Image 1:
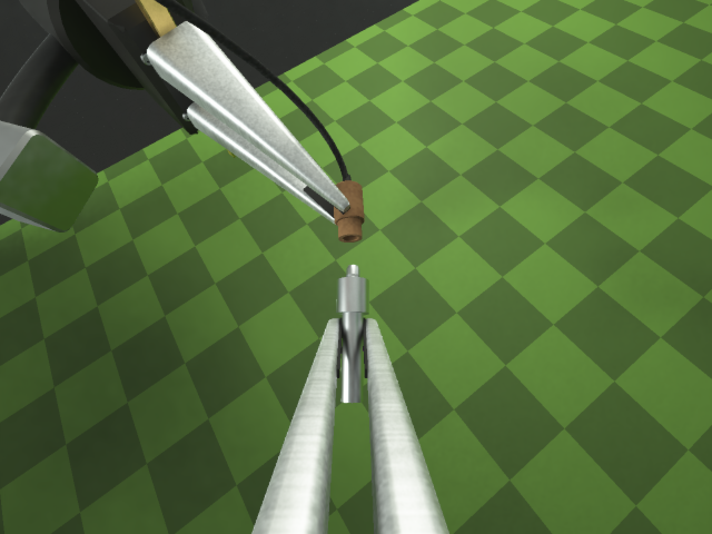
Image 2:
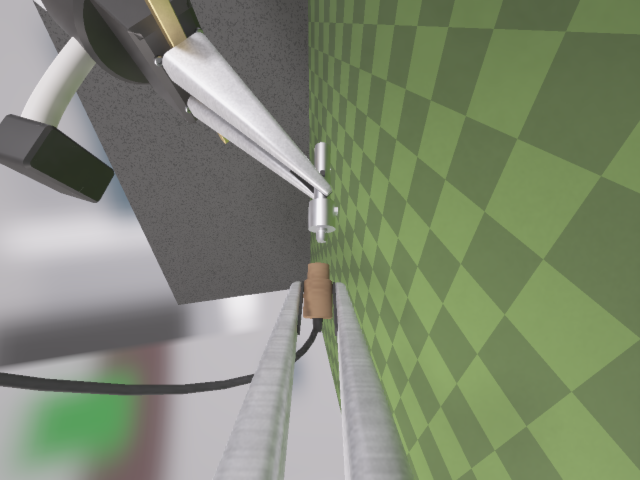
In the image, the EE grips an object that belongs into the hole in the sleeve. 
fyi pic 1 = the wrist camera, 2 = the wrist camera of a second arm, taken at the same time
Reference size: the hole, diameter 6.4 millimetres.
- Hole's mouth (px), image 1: (350, 238)
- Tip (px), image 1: (353, 266)
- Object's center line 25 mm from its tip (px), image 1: (352, 326)
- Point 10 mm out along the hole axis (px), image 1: (351, 261)
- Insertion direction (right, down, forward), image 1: [-0.06, -0.96, 0.27]
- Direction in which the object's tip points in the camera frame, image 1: [0.01, -0.96, 0.28]
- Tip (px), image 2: (321, 241)
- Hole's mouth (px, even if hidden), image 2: (318, 265)
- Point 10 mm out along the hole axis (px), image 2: (319, 245)
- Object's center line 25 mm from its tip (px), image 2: (322, 194)
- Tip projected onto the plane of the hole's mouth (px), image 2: (321, 265)
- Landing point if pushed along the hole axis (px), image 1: (351, 239)

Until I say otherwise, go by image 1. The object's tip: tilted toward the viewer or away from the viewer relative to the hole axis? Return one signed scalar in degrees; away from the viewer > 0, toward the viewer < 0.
0.6

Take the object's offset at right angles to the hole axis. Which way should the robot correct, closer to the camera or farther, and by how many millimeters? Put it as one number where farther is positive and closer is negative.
-1.2 mm

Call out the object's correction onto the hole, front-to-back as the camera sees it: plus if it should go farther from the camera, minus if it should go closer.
-1.2 mm

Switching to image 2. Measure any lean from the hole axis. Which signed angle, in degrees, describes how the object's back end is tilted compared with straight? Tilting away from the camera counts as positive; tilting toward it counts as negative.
-3.8°

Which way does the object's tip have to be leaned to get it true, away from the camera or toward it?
Toward
